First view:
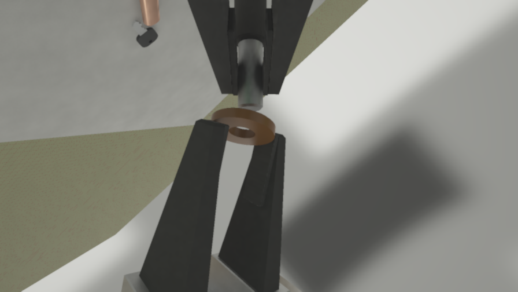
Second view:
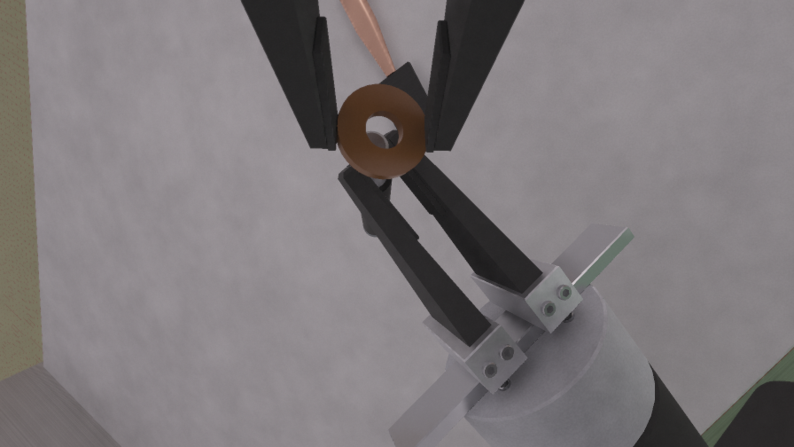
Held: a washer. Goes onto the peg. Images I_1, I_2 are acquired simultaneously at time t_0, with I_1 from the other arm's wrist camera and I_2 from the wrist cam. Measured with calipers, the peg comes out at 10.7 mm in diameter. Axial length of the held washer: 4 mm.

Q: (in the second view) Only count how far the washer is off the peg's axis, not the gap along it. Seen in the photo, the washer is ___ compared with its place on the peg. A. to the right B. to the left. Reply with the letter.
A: A
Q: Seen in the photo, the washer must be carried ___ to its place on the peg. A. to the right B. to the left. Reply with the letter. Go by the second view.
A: B
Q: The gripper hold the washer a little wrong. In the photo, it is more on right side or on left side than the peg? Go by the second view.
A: Right side
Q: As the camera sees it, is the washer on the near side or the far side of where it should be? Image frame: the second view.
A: the far side
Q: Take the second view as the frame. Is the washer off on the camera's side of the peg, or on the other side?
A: the other side
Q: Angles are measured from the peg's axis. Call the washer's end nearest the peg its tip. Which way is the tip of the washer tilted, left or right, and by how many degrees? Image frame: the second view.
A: Left, 16 degrees
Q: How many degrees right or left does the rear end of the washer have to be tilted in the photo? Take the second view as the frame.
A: 16° left.
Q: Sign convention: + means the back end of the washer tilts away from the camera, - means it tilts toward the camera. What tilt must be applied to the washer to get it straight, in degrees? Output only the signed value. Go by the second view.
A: +4
